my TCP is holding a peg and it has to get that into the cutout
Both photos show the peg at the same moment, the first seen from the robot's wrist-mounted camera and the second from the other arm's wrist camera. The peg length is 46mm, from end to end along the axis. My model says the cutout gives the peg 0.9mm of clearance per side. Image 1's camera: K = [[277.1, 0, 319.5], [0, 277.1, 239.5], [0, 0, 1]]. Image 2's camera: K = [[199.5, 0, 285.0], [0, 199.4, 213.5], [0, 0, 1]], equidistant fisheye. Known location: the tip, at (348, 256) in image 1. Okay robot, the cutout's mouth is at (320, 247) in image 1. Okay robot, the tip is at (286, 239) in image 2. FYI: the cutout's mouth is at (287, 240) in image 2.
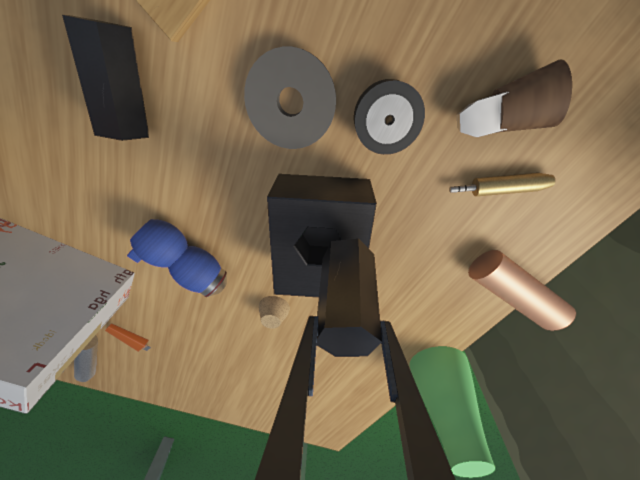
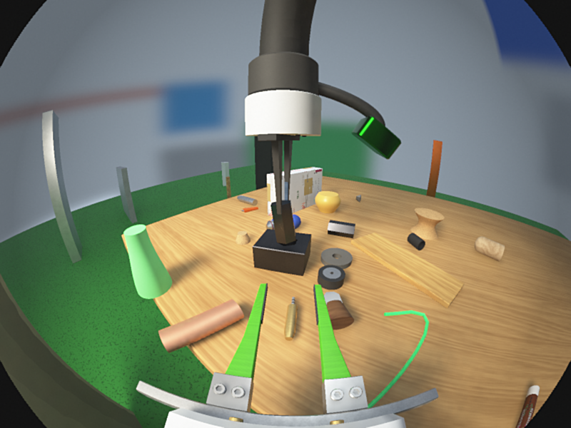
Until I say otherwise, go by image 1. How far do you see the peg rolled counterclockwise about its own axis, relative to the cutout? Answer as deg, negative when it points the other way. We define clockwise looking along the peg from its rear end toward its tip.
14
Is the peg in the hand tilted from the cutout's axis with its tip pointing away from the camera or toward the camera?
Toward
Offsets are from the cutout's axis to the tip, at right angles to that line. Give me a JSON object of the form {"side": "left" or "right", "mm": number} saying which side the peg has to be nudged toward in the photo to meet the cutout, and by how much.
{"side": "left", "mm": 14.4}
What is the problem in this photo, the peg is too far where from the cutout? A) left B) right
B
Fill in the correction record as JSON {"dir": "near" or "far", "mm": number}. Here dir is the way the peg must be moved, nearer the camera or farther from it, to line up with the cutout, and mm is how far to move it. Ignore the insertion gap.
{"dir": "far", "mm": 2.2}
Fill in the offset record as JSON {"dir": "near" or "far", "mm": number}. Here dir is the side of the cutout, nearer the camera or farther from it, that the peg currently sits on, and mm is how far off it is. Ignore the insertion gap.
{"dir": "near", "mm": 2.2}
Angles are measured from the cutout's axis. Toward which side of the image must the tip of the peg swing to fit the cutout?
Left
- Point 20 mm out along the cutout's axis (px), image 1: (318, 271)
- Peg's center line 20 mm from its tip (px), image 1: (347, 288)
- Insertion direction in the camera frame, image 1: [0.05, -0.55, 0.84]
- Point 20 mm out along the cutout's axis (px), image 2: (287, 226)
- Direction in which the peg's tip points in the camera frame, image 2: [0.14, 0.94, 0.30]
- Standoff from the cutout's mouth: 10.2 mm
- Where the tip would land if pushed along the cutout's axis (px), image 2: (286, 246)
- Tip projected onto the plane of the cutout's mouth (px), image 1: (347, 244)
